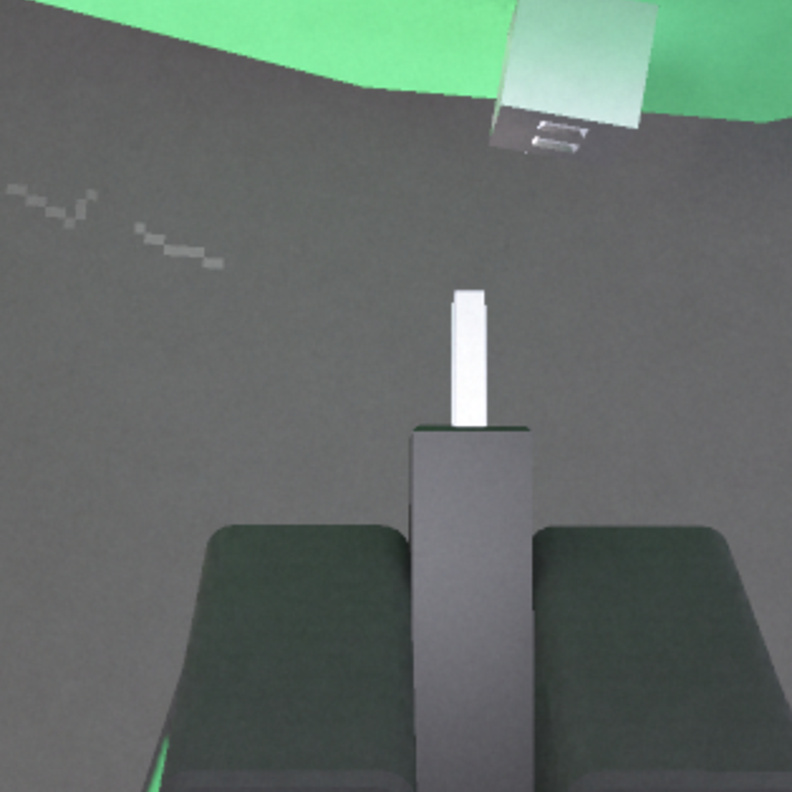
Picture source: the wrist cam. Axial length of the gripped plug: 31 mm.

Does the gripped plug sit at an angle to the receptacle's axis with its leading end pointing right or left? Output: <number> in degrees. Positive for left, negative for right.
+10
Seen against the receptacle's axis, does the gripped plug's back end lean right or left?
Right
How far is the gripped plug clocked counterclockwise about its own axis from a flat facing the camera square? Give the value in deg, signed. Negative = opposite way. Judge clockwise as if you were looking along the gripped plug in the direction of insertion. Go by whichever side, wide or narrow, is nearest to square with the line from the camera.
-3
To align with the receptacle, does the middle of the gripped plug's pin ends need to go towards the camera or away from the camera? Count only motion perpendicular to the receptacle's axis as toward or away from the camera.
Away
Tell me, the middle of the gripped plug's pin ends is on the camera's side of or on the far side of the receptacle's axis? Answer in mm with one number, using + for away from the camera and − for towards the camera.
-8.0
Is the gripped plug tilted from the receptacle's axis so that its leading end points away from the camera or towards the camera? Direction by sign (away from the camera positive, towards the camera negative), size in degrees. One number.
+1
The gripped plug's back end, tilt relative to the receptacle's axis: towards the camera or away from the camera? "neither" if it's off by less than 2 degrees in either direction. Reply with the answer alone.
neither
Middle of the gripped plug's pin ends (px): [467, 299]
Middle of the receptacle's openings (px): [558, 137]
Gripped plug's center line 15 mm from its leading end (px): [467, 579]
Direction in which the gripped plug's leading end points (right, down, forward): [0.00, -1.00, 0.07]
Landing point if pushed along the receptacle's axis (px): [502, 99]
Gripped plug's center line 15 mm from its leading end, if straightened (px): [419, 574]
